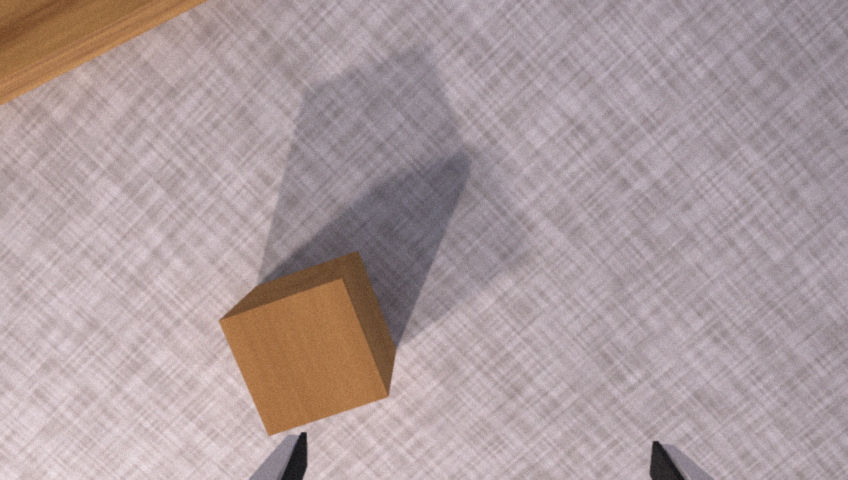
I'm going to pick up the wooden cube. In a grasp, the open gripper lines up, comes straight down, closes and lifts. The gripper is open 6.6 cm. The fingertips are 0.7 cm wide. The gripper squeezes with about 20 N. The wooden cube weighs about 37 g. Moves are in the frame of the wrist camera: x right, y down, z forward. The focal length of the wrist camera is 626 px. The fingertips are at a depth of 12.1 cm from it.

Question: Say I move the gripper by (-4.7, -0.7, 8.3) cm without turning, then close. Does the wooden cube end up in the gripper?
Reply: Yes.

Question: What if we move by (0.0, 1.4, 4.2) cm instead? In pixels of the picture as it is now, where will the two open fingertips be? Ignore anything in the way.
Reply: (337, 448) and (591, 455)

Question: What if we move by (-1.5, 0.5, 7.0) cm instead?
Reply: (300, 389) and (516, 394)

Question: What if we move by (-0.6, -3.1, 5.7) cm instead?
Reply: (324, 272) and (556, 277)

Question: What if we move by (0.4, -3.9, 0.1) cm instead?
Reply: (327, 246) and (668, 253)
